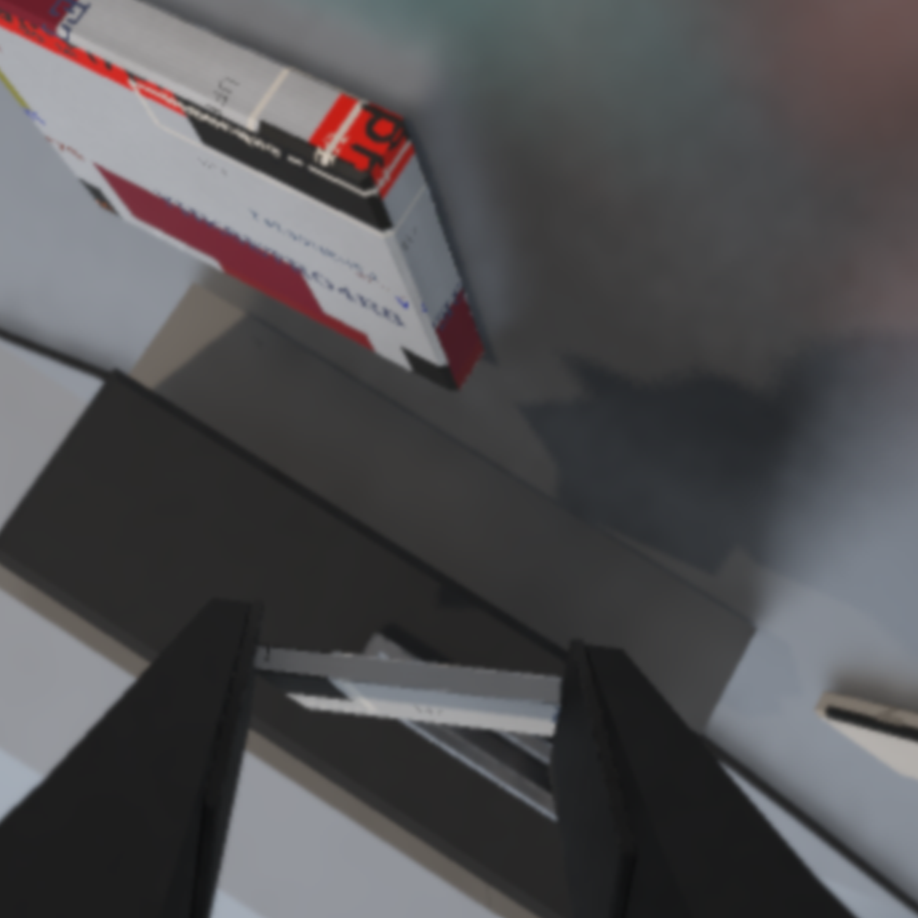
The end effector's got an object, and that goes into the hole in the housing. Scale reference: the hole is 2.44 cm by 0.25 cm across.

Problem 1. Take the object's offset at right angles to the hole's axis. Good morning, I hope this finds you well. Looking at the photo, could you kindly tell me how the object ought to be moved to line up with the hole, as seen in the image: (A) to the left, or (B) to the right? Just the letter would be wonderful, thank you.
B

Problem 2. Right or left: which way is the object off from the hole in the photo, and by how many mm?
Left, 5.3 mm

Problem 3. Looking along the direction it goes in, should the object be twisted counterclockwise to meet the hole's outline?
No.

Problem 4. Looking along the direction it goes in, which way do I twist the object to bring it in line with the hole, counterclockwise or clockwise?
Twist it 25° clockwise.

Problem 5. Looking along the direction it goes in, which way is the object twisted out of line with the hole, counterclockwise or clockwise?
It's twisted 25° counterclockwise out of line.

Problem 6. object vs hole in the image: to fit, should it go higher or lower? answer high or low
low

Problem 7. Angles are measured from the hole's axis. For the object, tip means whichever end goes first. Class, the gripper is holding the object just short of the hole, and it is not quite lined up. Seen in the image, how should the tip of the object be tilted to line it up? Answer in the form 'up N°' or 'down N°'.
up 4°

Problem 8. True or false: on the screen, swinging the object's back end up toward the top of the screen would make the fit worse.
True

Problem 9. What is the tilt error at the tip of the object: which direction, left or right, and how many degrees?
Right, 7°
